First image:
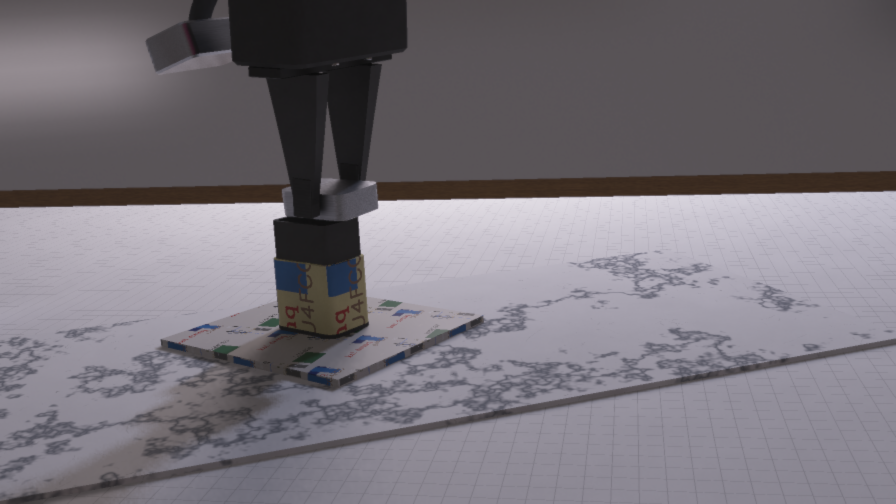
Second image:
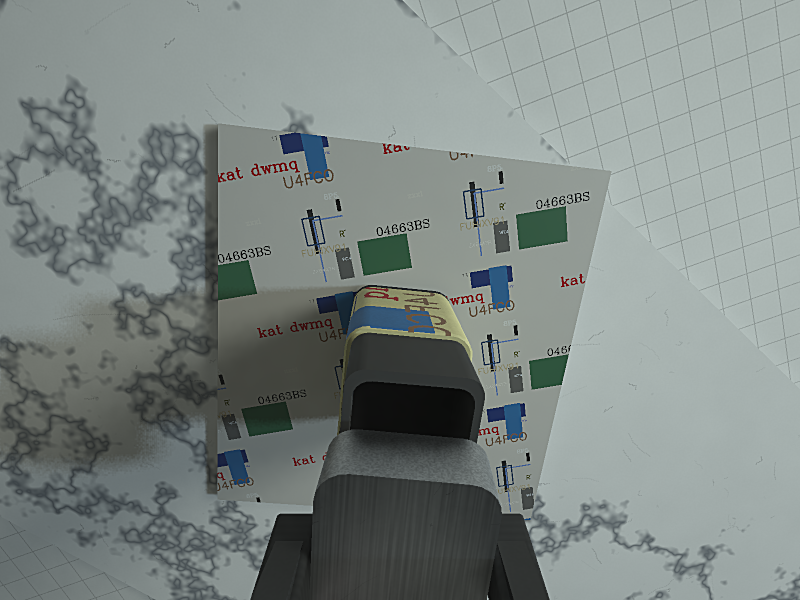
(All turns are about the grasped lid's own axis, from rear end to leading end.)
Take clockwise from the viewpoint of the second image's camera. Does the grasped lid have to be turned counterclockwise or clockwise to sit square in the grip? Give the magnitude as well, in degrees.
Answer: counterclockwise, 5°

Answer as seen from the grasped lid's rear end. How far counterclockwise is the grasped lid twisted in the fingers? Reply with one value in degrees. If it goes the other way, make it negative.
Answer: -5
